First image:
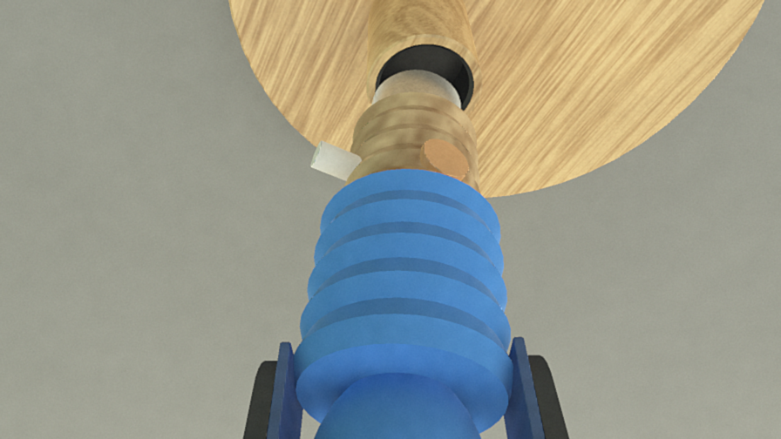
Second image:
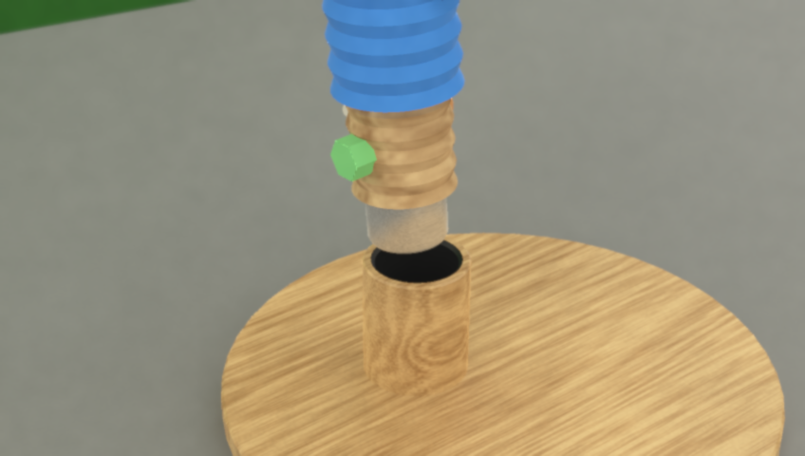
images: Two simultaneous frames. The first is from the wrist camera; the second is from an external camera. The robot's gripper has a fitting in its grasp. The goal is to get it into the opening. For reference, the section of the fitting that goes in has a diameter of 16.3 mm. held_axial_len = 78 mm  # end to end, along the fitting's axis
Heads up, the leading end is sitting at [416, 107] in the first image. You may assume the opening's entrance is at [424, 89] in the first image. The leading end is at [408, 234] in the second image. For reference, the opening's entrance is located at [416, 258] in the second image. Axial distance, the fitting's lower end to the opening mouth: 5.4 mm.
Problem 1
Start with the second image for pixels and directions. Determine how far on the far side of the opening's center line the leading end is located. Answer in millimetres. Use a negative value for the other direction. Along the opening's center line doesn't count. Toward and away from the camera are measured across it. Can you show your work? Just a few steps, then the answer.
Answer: The second image: leading end at [408, 234], opening at [416, 258]
The first image: leading end at [416, 107], opening at [424, 89]
Let g be the gap along the axis, d the offset away from the second image's camera, and s the offset to the right in the second image
s ≈ -1.8 mm
In the second image it looks 4.9 mm out along the axis: 0.85 g + 0.52 d = 4.9
In the first image it looks 3.0 mm out along the axis: 0.54 g - 0.81 d - 0.24 s = 3.0
Solving: g = 5.5 mm, d = 0.5 mm
Answer: 0.5

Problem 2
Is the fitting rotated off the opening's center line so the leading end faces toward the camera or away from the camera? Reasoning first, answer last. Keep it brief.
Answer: Leading end at [408, 234]
30 mm back along its center line: [398, 97]
If it were straight, that would be at [409, 99]
The difference has a component of 1.8 px away from the camera
At about 2.24 px/mm, that's 1.8 / 2.24 = 0.8 mm
Its rear end leans asin(0.8 / 30) = 2° that way, so its leading end points toward the camera
Answer: Toward

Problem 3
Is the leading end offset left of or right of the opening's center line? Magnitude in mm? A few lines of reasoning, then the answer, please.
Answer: Leading end at [408, 234], opening at [416, 258]
Gap along the axis ≈ 5.4 mm
Pushed straight in, it lands at [408, 257]
Its miss has a component of 8.7 px left
Scale that way ≈ 4.91 px/mm
Offset = 8.7 / 4.91 = 1.8 mm
Answer: 1.8 mm left
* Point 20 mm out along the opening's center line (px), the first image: [431, 155]
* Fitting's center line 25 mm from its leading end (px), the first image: [411, 200]
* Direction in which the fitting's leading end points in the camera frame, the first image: [0.06, -0.71, 0.70]
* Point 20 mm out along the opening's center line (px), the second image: [417, 171]
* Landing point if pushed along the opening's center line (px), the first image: [414, 91]

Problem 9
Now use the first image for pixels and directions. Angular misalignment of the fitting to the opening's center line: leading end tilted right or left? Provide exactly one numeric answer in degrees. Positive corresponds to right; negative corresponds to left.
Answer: 4

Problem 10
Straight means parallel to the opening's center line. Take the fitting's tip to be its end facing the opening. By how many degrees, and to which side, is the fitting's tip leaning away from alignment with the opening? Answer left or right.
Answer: 4 degrees, right
